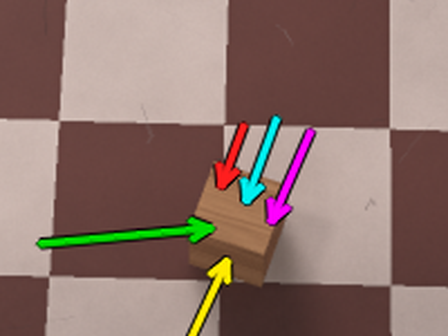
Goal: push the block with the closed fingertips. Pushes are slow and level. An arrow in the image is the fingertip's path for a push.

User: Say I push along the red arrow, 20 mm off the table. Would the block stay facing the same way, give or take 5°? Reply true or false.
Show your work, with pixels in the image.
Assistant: The push goes from (243, 125) to (221, 185).
In the image, it goes mostly down.
The center of mass is at (238, 225). Projected to the push's height, it's at (238, 217).
The push's line passes left of the center of mass.
Pushing down, left of the center of mass, turns it counterclockwise.
Answer: false
